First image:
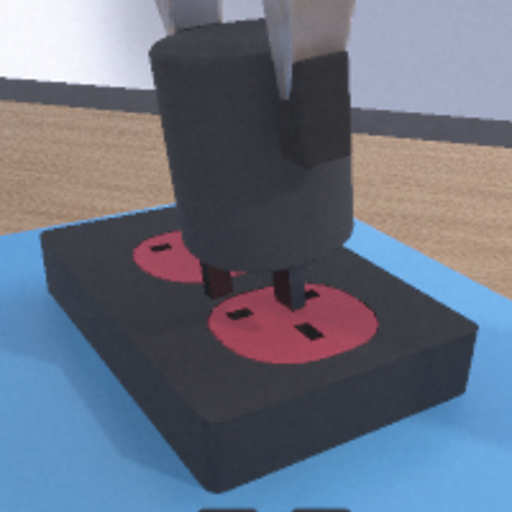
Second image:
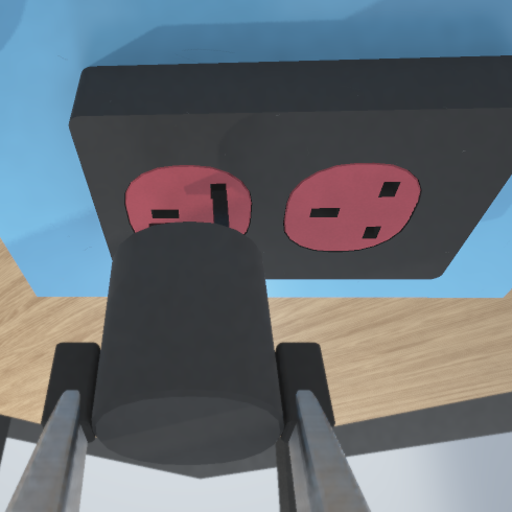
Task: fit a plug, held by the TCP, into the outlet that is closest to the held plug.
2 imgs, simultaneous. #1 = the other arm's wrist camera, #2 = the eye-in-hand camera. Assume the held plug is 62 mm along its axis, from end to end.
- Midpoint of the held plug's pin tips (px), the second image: x=188, y=225
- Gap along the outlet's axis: 9.0 mm

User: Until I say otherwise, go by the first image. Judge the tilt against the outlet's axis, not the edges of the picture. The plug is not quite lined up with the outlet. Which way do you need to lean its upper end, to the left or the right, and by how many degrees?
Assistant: To the right, 7°

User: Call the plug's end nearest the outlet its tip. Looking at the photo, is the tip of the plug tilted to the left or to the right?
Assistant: To the right.
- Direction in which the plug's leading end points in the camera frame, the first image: [0.09, 0.83, 0.55]

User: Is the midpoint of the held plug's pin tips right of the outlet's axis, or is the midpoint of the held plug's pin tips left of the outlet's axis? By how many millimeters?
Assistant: Left, 5.3 mm

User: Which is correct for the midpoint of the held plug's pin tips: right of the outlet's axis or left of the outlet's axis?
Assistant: Left
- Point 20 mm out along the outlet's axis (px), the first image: x=296, y=250
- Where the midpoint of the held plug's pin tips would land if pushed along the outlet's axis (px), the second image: x=189, y=201
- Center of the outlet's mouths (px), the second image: x=188, y=213
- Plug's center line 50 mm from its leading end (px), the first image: x=252, y=94
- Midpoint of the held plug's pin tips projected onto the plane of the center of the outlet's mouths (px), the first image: x=273, y=324

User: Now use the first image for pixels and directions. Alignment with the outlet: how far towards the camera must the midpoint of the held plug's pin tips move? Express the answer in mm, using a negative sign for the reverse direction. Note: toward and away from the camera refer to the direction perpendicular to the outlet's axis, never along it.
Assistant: -3.1

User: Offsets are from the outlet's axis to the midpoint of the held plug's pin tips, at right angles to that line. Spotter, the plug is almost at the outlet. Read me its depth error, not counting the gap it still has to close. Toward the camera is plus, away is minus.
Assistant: +3.1 mm
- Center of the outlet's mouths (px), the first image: x=293, y=319
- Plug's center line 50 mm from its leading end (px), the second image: x=188, y=382
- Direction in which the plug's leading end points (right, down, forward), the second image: [0.00, -0.74, 0.68]
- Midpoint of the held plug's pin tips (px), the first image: x=274, y=293

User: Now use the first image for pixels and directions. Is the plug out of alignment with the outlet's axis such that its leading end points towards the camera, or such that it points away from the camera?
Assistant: Away

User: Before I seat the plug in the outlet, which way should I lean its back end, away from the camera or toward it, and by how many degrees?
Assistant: Away from the camera, by 2 degrees.
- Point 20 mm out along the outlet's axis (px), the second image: x=186, y=267

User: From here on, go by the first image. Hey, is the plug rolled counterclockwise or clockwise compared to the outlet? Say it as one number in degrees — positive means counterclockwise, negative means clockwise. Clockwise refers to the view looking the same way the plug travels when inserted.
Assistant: 0

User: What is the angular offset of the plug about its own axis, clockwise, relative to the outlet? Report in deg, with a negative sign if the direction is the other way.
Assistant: 0
